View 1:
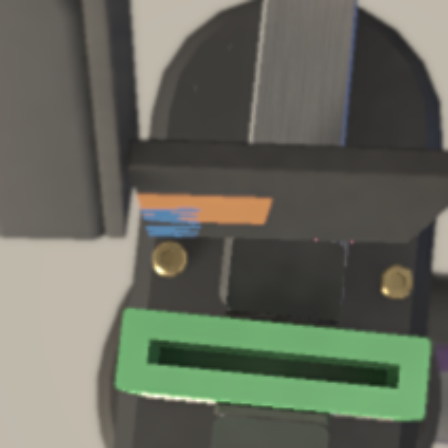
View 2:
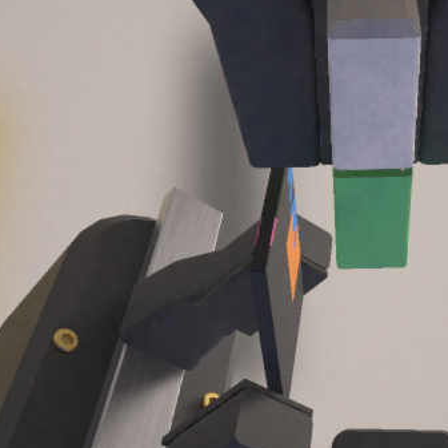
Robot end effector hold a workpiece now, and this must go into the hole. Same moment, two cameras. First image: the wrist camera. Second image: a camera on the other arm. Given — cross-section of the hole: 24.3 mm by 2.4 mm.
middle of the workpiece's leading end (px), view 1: (278,228)
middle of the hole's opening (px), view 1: (273,364)
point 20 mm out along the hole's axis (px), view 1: (276,352)
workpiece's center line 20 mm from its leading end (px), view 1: (294,190)
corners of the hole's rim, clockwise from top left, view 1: (149,338), (400,364), (398,389), (146,363)
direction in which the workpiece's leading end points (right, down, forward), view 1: [-0.08, 0.09, 0.99]
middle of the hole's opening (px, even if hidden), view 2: (367,176)
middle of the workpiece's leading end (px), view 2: (271,202)
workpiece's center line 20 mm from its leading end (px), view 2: (283,303)
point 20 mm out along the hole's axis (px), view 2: (367,279)
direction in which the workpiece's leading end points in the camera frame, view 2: [-0.01, -0.73, -0.69]
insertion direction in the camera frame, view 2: [-0.01, -0.69, -0.72]
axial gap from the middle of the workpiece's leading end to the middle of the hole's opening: 0.50 cm
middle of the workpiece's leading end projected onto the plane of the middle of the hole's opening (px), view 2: (267,174)
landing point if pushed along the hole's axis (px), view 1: (278,236)
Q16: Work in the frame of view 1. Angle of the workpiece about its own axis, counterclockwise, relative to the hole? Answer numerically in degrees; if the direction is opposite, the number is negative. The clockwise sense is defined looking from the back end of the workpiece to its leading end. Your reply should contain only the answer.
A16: 5
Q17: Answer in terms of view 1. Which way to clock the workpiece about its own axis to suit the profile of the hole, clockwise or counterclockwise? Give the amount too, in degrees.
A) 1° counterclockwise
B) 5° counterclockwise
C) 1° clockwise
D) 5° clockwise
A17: D
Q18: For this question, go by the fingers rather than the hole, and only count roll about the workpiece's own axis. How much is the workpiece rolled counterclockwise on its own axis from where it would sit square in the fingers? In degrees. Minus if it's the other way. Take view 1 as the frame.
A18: 0
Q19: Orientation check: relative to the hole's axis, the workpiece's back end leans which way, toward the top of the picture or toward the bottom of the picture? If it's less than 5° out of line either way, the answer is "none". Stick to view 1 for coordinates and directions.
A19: none
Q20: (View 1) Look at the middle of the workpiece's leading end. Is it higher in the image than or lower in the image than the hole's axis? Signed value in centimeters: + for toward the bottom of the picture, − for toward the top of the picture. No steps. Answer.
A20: -1.24
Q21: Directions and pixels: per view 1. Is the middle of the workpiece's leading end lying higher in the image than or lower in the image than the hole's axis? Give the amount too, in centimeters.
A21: 1.24 cm higher
